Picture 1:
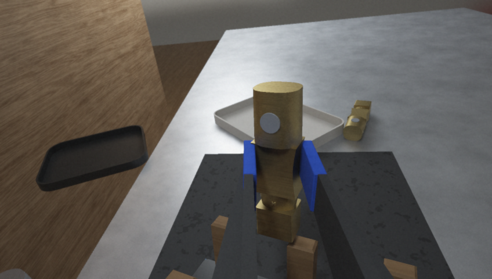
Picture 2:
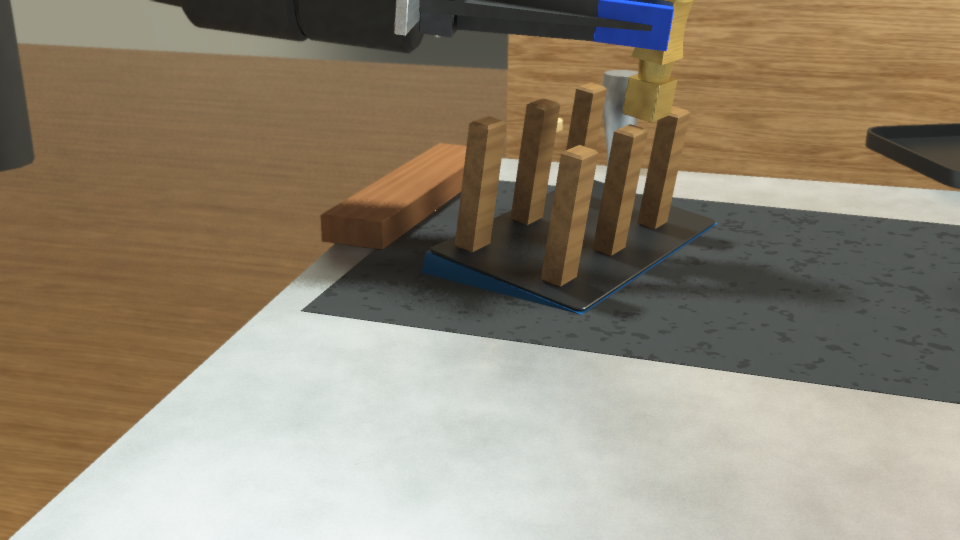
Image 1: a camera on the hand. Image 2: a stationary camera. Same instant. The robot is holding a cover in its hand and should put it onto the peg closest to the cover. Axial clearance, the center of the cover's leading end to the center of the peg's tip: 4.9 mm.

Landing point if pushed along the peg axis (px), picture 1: (278, 235)
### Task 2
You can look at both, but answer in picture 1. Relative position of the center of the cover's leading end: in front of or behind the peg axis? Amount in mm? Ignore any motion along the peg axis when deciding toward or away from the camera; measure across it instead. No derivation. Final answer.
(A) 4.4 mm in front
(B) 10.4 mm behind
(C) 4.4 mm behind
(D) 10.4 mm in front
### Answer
C
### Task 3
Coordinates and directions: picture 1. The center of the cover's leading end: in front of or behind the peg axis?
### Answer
Behind
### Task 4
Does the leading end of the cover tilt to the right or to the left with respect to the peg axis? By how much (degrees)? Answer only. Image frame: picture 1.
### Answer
0°
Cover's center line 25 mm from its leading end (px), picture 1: (278, 195)
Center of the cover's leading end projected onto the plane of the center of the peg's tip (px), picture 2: (644, 123)
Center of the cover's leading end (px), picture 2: (646, 114)
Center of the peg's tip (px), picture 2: (631, 128)
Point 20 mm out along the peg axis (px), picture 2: (638, 91)
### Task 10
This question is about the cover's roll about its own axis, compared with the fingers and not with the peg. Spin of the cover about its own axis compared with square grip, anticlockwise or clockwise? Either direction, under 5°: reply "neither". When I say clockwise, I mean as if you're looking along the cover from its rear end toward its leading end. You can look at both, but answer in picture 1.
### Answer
Clockwise
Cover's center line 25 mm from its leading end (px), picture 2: (655, 67)
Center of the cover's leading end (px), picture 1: (278, 229)
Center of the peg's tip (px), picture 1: (302, 241)
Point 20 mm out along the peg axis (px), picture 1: (303, 215)
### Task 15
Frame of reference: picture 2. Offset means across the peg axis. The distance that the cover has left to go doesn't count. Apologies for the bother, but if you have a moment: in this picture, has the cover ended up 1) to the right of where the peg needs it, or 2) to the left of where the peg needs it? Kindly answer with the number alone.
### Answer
1
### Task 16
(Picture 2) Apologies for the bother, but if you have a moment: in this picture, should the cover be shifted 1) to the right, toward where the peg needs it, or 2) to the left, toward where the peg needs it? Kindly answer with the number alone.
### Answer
2
